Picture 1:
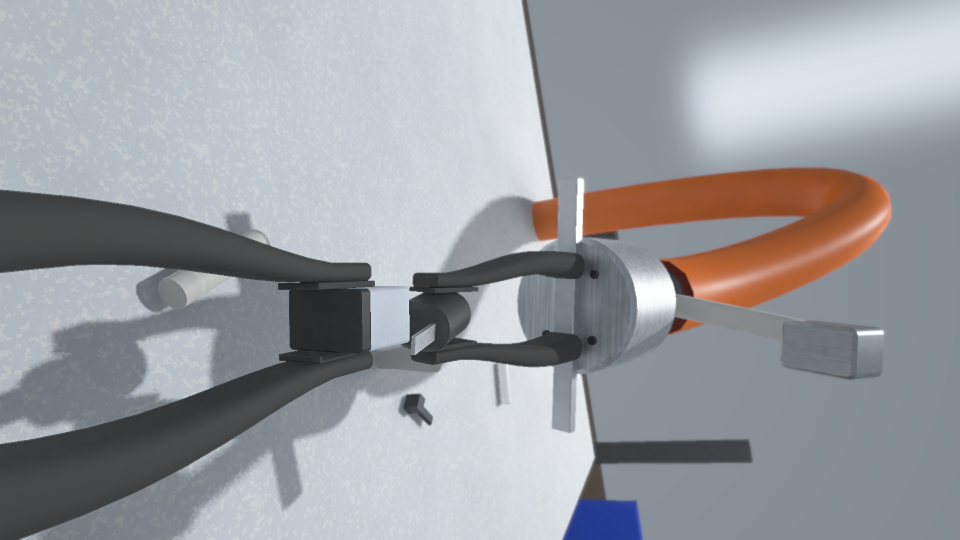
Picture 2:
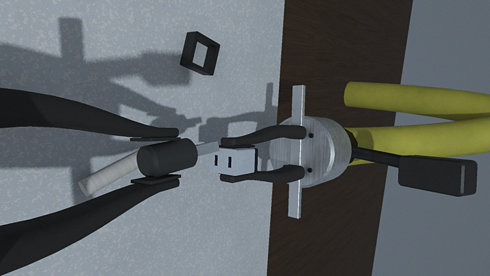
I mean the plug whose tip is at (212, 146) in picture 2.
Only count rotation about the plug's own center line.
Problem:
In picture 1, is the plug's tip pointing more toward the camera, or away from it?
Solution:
Toward
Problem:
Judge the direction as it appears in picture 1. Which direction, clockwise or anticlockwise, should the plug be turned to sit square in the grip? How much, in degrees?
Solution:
5° anticlockwise
